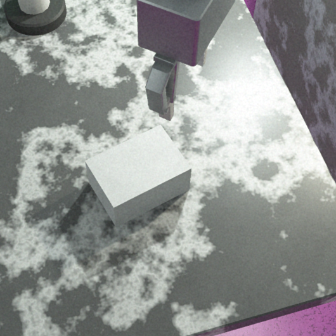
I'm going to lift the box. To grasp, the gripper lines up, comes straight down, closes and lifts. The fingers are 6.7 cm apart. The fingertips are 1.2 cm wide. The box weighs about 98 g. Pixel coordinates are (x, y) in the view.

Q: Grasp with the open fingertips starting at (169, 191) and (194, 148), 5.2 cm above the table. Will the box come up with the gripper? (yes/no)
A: no
